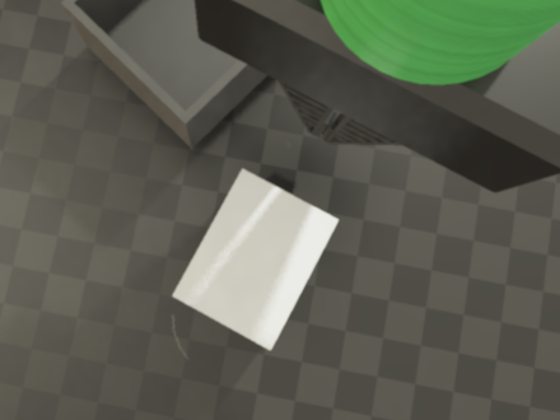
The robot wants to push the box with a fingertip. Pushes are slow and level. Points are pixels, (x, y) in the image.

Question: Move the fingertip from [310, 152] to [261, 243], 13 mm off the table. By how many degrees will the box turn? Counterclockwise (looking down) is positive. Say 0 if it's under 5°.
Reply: 0
